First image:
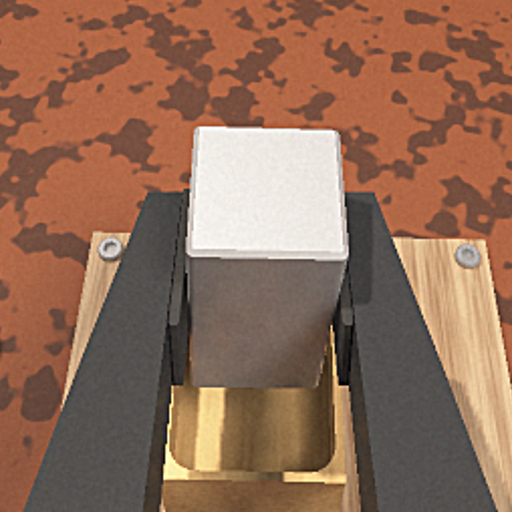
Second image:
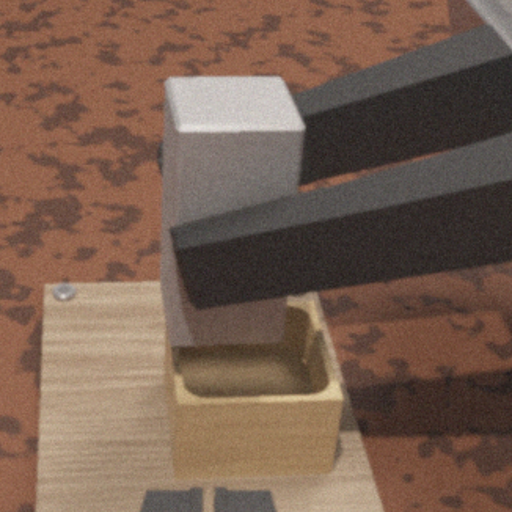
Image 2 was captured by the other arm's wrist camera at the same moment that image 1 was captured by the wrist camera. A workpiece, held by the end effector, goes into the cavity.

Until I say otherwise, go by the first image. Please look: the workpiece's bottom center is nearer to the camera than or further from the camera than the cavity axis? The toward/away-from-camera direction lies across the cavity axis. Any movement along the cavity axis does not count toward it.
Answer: Further
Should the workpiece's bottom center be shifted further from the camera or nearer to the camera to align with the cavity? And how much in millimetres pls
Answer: 7.6 mm nearer
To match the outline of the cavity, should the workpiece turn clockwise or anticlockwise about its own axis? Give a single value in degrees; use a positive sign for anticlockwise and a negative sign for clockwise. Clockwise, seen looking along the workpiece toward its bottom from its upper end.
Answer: -1.3
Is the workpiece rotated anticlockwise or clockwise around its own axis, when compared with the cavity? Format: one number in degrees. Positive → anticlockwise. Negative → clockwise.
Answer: 1.3
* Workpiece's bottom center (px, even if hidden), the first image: (255, 328)
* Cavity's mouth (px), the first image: (253, 386)
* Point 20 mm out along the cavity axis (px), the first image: (253, 343)
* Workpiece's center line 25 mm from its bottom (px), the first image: (260, 267)
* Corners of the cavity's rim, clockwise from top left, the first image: (180, 309), (330, 312), (336, 473), (165, 469)
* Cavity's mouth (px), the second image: (250, 349)
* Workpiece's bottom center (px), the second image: (219, 314)
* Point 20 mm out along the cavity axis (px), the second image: (256, 278)
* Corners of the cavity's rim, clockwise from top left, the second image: (173, 308), (308, 305), (333, 394), (184, 399)
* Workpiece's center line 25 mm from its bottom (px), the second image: (225, 216)
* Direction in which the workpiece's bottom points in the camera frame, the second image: [-0.05, 0.84, 0.54]
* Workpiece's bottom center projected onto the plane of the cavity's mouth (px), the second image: (217, 350)
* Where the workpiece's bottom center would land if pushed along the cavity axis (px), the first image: (255, 350)
